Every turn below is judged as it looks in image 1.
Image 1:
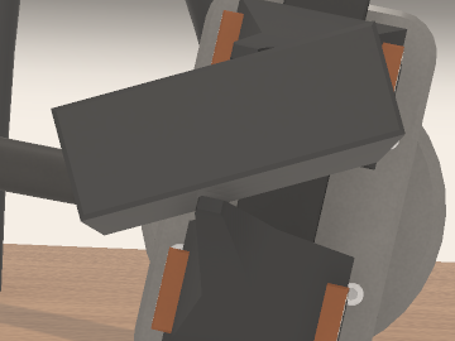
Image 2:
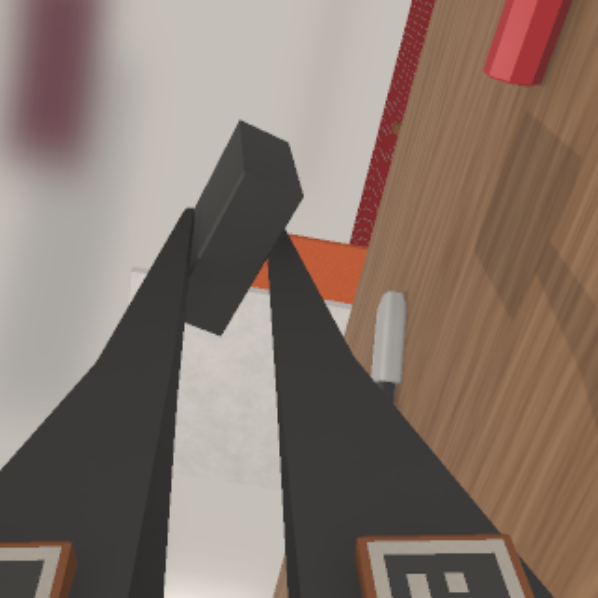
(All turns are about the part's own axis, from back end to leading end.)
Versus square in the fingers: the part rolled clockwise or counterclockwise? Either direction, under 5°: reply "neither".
Counterclockwise
